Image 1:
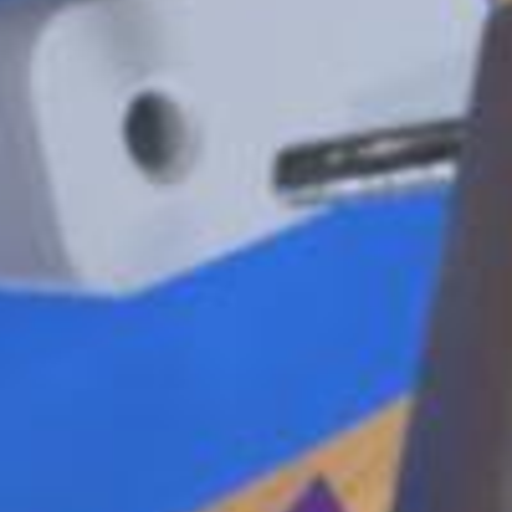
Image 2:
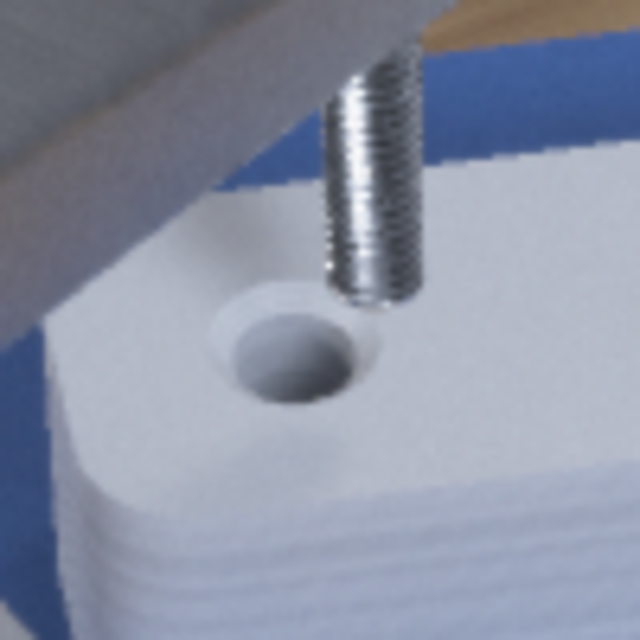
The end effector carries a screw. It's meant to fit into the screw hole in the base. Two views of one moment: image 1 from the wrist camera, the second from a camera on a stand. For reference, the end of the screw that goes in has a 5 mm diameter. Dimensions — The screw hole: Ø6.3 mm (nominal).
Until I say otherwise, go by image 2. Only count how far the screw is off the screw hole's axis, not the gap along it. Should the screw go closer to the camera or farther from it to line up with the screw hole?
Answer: Farther
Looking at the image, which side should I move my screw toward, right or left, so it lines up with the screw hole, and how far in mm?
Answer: Left, 4.1 mm
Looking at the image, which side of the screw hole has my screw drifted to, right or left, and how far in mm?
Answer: Right, 4.1 mm
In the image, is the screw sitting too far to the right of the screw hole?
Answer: Yes
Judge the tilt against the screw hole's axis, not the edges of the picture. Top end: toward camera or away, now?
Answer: away
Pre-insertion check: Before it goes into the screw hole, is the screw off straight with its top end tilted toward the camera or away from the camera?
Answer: Its top end is tilted 6° away from the camera.
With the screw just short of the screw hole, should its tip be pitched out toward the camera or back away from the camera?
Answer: Back away from the camera
